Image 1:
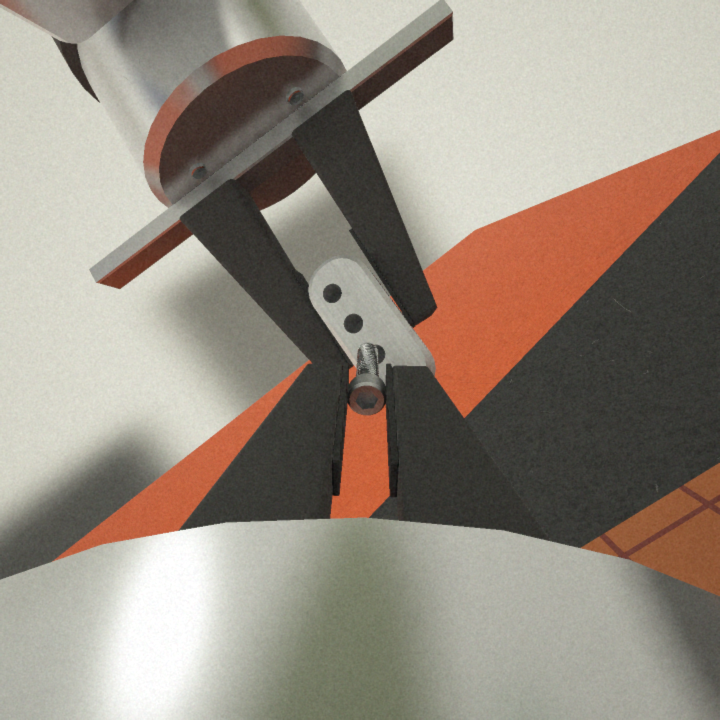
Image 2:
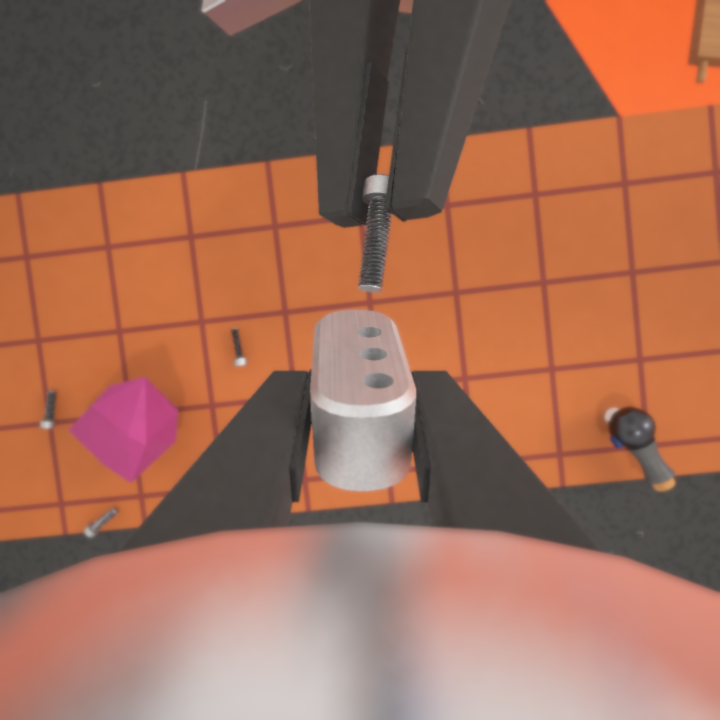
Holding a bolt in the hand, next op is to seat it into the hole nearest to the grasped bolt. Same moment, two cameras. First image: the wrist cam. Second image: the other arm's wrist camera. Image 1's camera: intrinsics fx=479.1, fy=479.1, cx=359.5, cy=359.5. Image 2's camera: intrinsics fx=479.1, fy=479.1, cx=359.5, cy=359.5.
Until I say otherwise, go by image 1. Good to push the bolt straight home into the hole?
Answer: No. Swing the bolt's rear end 10° to the left and 31° toward the top of the picture, pivoting on its tip. Then guide it straight in.
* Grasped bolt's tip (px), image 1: [367, 351]
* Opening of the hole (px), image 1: [375, 354]
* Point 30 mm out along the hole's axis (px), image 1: [345, 342]
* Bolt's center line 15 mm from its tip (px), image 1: [367, 382]
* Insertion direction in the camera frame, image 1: [0.22, 0.07, 0.97]
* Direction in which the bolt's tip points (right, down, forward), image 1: [0.02, -0.45, 0.89]
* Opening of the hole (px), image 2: [369, 332]
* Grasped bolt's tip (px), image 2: [369, 289]
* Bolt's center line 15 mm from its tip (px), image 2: [379, 215]
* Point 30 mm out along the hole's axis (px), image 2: [371, 175]
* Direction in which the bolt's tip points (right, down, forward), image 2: [-0.13, 0.99, -0.08]
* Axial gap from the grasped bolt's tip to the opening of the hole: 9.1 mm
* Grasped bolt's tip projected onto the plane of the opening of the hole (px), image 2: [369, 332]
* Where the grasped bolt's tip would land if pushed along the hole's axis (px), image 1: [375, 354]
